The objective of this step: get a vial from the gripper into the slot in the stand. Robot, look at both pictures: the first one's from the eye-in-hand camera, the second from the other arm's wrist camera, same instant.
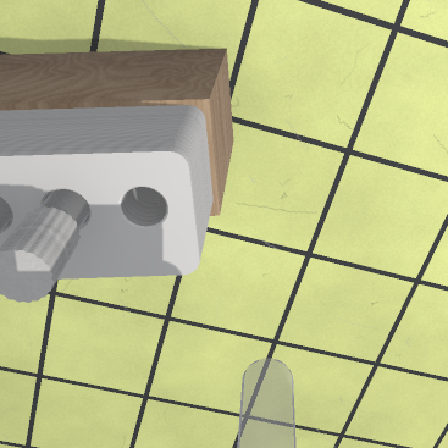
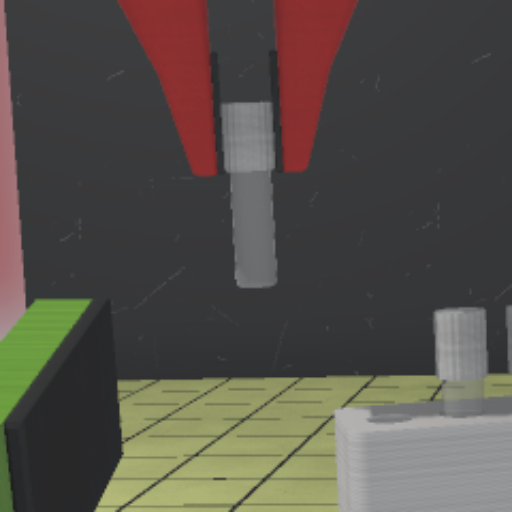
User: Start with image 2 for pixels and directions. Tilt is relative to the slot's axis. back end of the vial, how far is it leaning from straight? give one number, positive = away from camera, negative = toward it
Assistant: -3.5°

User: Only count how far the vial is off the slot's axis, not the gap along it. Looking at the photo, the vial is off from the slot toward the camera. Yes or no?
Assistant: No

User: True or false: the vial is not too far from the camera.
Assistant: False

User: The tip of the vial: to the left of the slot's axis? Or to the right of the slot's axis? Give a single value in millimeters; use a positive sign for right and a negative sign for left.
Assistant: -28.0
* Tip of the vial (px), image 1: x=267, y=376
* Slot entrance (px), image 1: x=143, y=207
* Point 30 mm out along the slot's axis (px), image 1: x=103, y=299
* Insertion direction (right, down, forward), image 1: [-0.03, -0.42, 0.91]
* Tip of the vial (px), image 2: x=256, y=285
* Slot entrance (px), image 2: x=389, y=418
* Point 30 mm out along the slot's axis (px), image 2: x=384, y=282
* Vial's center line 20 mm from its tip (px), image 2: x=251, y=196
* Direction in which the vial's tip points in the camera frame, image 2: [0.03, 0.98, 0.18]
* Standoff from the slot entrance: 29.2 mm
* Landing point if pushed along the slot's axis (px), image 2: x=263, y=412
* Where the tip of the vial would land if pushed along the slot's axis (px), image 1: x=270, y=276
